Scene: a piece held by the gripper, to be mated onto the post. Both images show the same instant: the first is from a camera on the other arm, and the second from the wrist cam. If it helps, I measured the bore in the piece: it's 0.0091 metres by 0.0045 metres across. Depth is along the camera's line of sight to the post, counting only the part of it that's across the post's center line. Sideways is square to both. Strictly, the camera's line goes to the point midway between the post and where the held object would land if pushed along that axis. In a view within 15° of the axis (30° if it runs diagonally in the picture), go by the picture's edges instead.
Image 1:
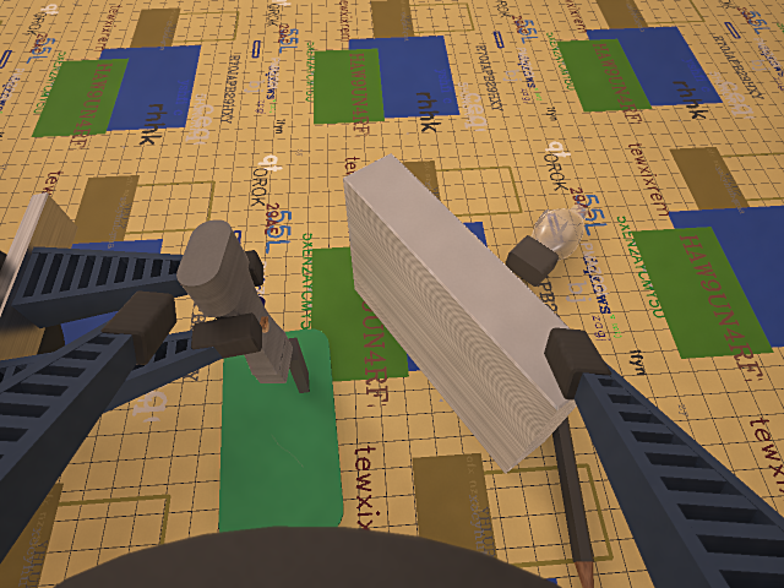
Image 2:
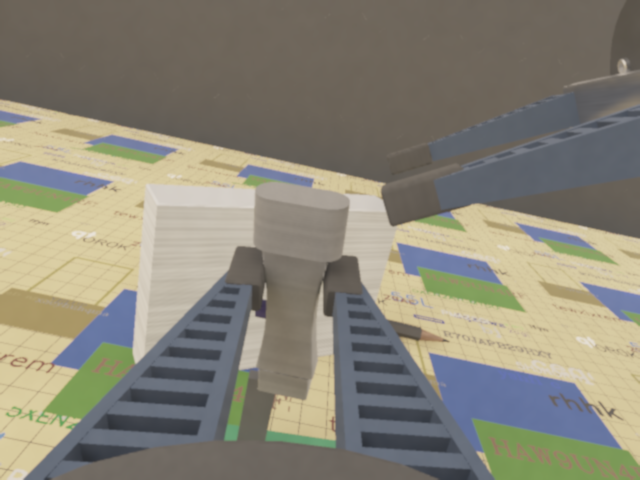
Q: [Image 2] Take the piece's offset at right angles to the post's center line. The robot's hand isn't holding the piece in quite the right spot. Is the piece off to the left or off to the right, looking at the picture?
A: It's off to the right.
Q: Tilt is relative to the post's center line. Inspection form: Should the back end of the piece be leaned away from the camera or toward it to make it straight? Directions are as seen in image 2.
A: The back end should be leaned 7° away from the camera.
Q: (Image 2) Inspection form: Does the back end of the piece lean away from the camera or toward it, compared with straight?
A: The back end leans 7° toward the camera.
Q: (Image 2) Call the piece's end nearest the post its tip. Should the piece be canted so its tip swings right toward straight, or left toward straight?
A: Left
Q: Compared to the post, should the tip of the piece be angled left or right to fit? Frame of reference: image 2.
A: Left.
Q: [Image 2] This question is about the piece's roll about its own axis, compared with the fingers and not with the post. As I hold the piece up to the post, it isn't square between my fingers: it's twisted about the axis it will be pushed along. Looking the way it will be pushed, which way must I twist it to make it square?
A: Counterclockwise
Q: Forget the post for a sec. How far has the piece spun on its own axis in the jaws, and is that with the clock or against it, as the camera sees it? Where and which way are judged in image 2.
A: 11 degrees with the clock
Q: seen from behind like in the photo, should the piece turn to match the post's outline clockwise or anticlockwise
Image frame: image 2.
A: anticlockwise
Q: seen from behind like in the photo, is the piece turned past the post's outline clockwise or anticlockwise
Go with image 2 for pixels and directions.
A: clockwise
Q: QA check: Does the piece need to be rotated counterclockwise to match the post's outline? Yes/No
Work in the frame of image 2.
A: Yes
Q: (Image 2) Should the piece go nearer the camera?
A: No
